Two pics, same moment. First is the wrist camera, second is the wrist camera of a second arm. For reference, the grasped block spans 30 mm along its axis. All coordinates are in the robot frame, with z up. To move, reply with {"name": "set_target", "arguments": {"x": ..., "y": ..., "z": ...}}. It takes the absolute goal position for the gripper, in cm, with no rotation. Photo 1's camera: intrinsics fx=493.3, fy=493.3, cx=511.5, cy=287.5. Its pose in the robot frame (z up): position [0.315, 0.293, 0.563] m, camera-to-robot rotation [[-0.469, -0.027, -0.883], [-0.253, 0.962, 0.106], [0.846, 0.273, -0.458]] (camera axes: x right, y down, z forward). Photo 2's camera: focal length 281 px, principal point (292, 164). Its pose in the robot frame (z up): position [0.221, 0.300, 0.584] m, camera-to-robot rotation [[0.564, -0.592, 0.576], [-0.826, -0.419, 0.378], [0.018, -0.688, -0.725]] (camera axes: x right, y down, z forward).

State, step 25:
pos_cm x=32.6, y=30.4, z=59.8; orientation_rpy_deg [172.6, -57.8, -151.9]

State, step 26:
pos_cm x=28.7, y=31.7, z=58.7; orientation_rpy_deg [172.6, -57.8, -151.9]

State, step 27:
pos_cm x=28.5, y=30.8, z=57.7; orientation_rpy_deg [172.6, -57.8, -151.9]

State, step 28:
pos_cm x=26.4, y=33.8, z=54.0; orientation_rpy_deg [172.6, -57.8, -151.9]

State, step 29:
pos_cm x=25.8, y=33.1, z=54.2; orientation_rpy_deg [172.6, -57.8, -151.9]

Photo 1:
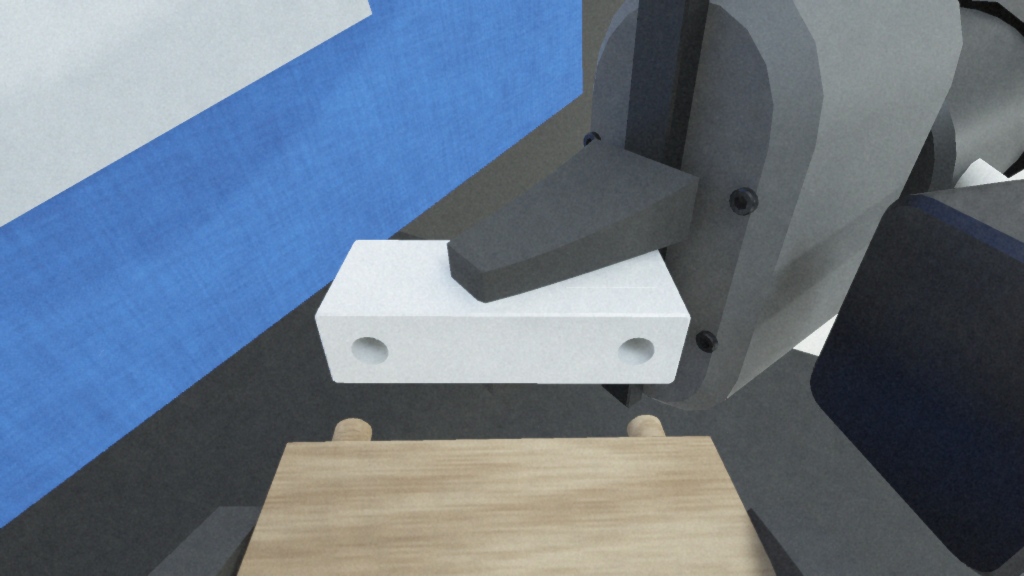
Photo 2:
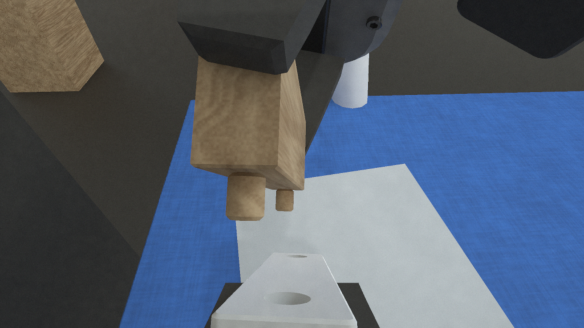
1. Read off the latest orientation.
[172.6, -57.8, -151.9]

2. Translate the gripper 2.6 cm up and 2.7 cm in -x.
{"name": "set_target", "arguments": {"x": 23.1, "y": 33.1, "z": 56.8}}

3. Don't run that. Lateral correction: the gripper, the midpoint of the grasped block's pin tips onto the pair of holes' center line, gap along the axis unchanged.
{"name": "set_target", "arguments": {"x": 26.1, "y": 32.7, "z": 54.2}}
